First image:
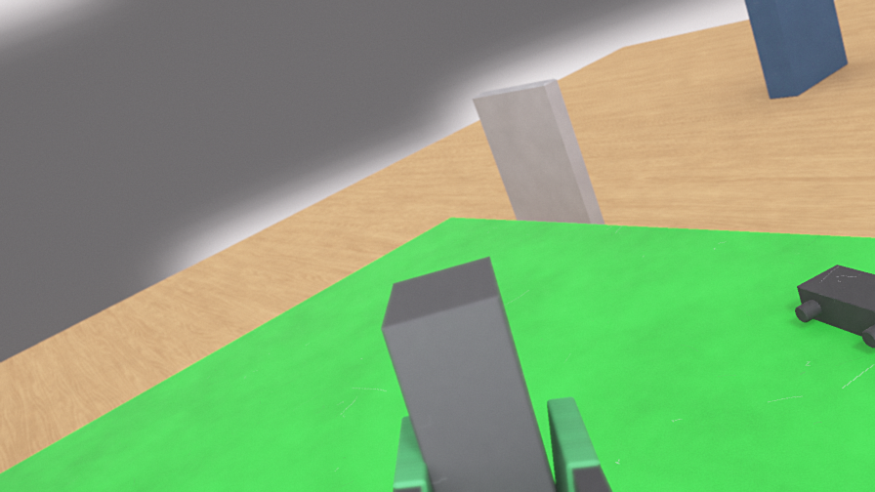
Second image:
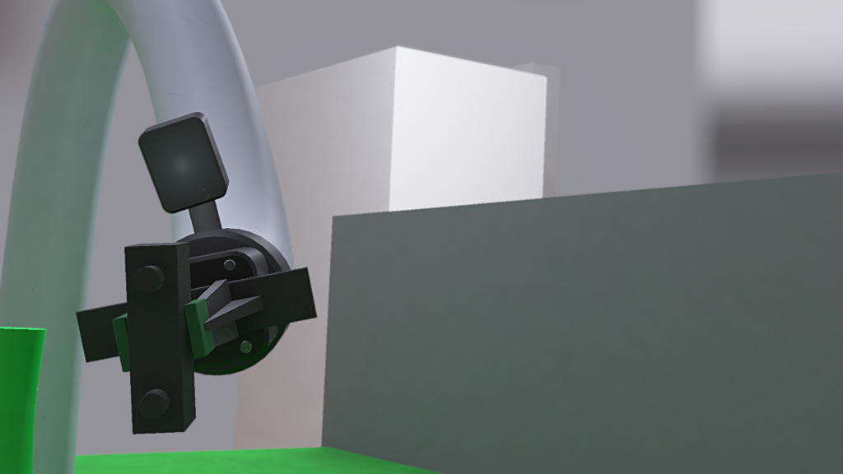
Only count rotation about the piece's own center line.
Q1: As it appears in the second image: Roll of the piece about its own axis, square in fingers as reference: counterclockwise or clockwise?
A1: clockwise

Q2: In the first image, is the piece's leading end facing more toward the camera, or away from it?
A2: away
